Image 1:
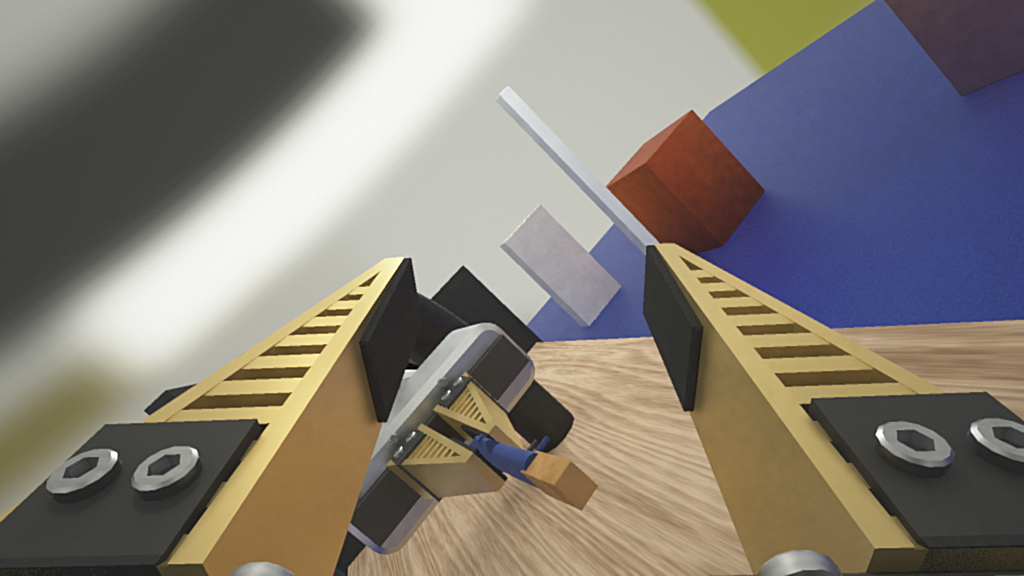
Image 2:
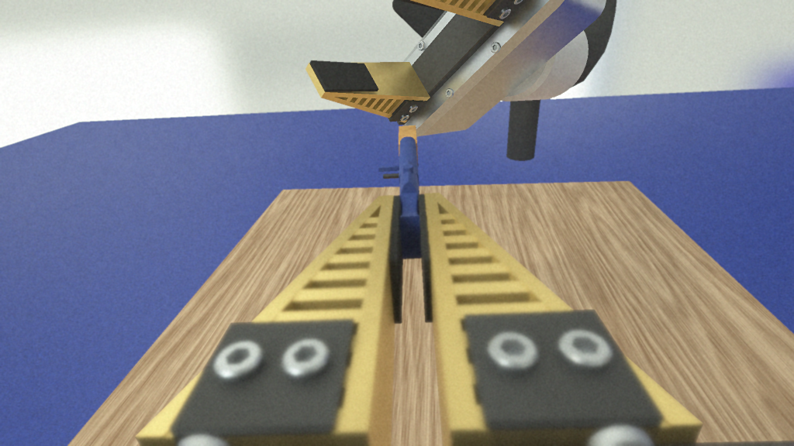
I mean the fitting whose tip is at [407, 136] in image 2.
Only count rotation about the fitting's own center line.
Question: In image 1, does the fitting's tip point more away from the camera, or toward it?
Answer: toward
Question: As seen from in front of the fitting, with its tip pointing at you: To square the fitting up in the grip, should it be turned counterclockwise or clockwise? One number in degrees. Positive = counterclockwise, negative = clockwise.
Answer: 0
